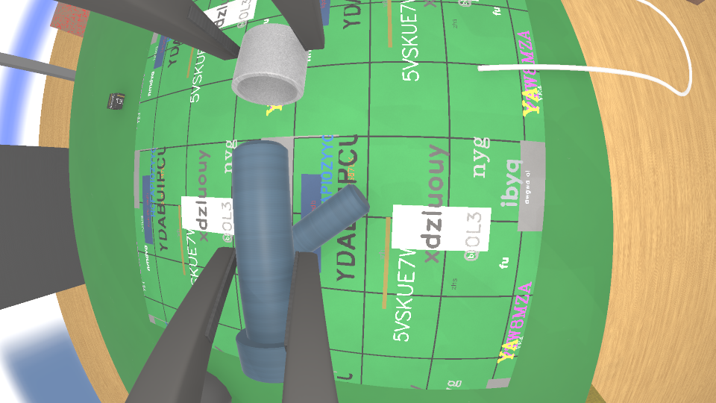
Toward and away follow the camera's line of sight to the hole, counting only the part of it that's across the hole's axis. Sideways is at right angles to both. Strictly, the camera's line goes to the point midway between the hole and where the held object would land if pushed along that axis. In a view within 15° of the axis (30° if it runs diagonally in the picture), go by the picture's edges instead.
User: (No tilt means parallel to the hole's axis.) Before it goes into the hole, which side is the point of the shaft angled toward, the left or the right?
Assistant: It's angled toward the left.
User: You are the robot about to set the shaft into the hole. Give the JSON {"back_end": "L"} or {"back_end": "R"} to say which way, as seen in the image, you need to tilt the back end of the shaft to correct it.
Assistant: {"back_end": "L"}
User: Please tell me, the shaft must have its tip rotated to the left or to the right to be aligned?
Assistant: To the right.
